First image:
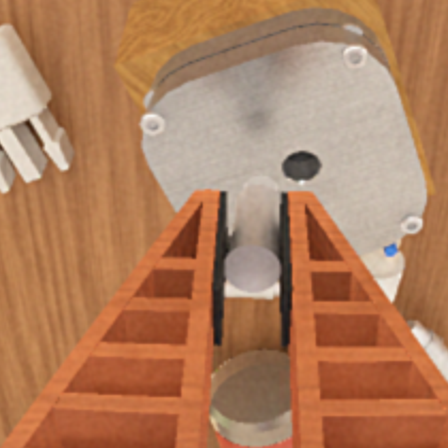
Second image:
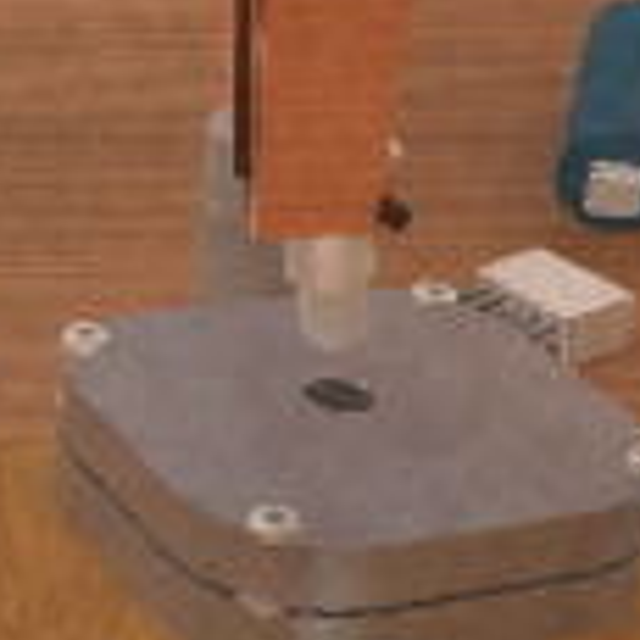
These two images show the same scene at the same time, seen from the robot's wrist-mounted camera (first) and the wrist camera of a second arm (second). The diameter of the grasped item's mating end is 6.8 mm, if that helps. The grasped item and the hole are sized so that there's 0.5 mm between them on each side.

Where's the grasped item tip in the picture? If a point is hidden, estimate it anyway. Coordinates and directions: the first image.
[261, 187]
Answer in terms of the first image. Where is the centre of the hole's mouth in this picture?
[301, 167]
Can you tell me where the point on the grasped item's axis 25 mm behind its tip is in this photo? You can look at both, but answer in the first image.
[253, 257]
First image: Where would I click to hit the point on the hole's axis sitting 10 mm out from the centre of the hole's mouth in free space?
[304, 199]
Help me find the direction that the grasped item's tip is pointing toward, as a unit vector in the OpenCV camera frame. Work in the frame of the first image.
[0.05, -0.47, 0.88]
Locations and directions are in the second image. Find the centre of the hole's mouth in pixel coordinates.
[340, 394]
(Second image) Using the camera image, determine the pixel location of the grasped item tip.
[337, 336]
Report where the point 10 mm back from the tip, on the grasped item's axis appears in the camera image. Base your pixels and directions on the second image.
[329, 249]
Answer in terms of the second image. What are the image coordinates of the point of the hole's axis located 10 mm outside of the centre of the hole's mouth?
[353, 307]
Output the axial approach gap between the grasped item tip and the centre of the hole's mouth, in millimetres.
10.5 mm
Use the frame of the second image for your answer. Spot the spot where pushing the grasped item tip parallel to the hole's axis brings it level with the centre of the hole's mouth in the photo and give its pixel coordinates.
[322, 430]
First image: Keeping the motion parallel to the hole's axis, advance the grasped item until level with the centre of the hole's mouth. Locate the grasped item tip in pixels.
[260, 154]
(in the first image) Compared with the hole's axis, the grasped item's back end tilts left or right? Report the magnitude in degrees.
Left, 3.2°
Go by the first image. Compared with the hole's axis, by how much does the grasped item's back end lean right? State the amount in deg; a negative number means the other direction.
-3.2
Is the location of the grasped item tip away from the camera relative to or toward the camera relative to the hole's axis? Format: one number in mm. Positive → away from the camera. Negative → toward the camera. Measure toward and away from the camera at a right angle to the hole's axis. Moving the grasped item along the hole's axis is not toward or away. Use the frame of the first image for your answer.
-3.9
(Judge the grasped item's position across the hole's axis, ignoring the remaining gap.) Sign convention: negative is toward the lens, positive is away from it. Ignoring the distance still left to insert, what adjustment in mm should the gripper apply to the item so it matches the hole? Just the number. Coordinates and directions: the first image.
3.9
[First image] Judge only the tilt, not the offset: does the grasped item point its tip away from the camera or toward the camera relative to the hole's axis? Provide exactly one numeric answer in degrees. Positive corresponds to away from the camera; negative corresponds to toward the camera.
13.2
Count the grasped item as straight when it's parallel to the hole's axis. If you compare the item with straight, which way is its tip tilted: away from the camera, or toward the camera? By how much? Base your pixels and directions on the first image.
Away from the camera, 13.2 degrees
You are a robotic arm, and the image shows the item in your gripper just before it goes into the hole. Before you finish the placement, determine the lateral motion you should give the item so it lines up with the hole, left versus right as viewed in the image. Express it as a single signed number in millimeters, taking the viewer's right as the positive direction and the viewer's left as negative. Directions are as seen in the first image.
+8.0 mm
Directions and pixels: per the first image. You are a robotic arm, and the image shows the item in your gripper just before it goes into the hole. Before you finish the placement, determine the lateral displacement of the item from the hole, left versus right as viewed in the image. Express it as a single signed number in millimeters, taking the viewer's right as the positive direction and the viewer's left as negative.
-8.0 mm
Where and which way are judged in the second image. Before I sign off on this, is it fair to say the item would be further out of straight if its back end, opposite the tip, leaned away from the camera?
No
